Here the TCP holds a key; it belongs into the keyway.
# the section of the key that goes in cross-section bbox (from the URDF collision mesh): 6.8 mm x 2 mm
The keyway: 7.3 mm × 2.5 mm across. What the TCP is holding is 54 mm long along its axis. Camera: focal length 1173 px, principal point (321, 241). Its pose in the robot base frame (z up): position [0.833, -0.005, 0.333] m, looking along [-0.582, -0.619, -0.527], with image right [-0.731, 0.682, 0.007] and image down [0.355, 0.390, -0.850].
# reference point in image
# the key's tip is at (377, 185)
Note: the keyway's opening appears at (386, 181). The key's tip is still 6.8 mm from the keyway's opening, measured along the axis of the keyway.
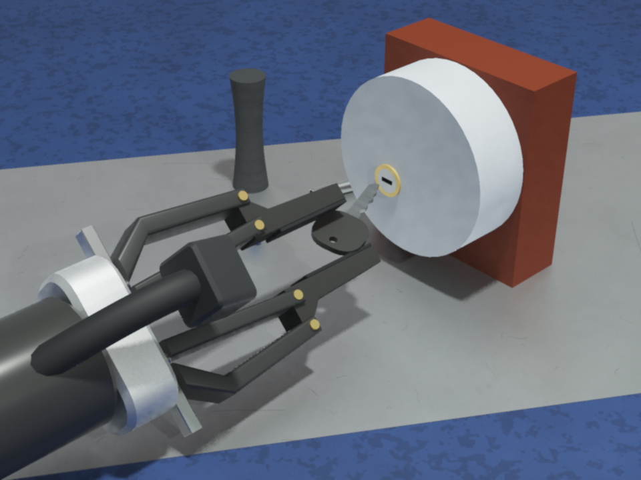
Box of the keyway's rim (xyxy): [381, 176, 392, 185]
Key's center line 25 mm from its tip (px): (355, 213)
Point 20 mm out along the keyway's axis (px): (358, 194)
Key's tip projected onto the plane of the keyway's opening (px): (386, 181)
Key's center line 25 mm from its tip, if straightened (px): (340, 202)

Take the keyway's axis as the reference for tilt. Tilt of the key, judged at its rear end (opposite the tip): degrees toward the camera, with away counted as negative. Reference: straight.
11°

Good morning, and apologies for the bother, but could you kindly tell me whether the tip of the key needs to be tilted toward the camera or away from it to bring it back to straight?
Toward

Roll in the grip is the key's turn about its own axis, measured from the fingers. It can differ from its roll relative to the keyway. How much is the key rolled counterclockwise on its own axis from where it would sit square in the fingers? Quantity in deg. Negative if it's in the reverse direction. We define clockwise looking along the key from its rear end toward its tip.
+30

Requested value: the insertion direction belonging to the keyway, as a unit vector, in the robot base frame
[-1.00, 0.00, 0.00]

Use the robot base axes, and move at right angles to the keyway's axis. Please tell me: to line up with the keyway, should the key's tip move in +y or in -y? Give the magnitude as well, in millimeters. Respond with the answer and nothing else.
0.0 mm

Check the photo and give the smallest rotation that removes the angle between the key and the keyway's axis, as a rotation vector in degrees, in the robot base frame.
[0, -7, -20]

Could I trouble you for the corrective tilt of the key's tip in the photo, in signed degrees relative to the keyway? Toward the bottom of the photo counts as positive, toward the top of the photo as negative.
+18°

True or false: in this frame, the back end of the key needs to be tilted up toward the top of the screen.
True

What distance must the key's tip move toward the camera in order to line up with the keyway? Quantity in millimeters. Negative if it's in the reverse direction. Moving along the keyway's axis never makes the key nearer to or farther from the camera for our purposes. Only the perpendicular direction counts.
0.0

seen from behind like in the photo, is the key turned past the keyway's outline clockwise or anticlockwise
clockwise

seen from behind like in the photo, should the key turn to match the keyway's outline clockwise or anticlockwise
anticlockwise
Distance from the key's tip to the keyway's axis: 0.0 mm
